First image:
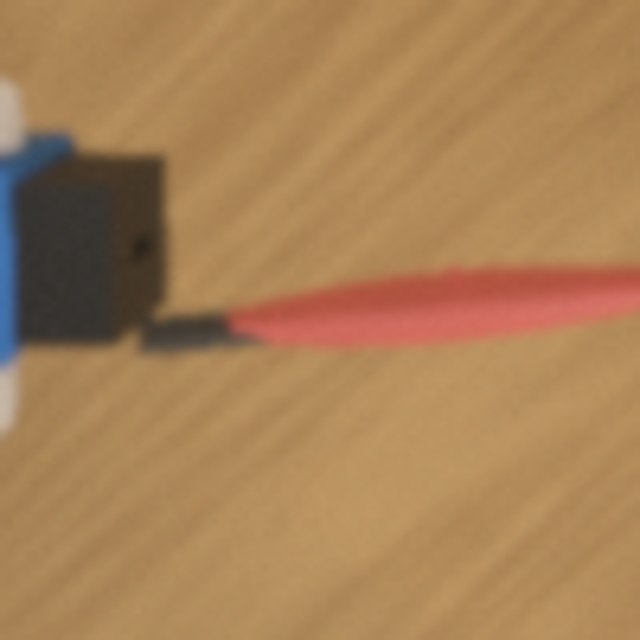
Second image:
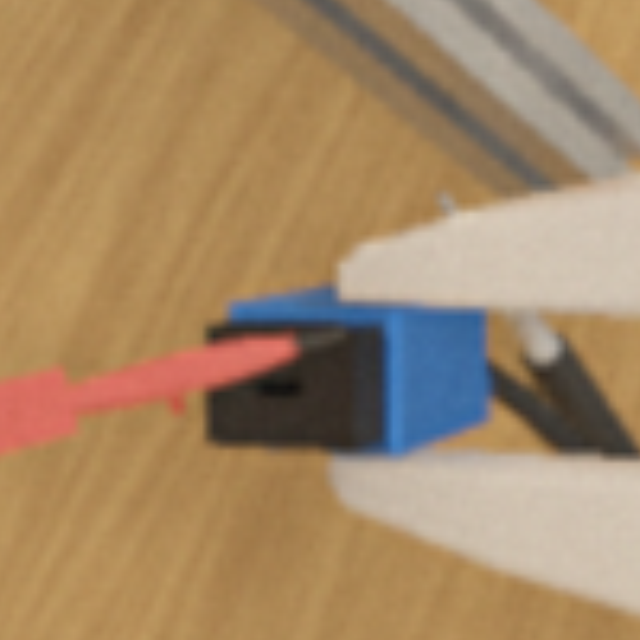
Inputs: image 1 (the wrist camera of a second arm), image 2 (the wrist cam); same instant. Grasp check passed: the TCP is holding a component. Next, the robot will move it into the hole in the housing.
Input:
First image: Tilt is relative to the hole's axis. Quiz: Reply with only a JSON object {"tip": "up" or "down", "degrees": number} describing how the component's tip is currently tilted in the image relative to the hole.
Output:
{"tip": "down", "degrees": 7}
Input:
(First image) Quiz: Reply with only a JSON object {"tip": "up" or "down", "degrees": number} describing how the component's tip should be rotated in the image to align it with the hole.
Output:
{"tip": "up", "degrees": 7}
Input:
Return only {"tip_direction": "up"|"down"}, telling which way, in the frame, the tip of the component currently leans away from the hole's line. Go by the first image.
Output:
{"tip_direction": "down"}
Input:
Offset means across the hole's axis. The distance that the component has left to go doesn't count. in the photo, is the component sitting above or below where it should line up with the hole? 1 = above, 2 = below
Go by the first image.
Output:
2
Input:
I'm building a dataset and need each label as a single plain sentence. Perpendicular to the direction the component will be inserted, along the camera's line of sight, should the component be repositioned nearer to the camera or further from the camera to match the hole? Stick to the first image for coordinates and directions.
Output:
It should be repositioned further from the camera.
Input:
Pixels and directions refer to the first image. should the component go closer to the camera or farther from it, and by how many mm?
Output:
farther from the camera, 5.2 mm
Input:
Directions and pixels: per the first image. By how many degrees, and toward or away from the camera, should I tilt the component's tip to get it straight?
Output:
13 degrees, away from the camera.
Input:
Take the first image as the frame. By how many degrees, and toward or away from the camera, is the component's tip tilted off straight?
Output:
13 degrees, toward the camera.
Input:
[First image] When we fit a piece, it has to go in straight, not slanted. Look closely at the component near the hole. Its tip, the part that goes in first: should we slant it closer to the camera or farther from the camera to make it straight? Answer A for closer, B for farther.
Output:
B
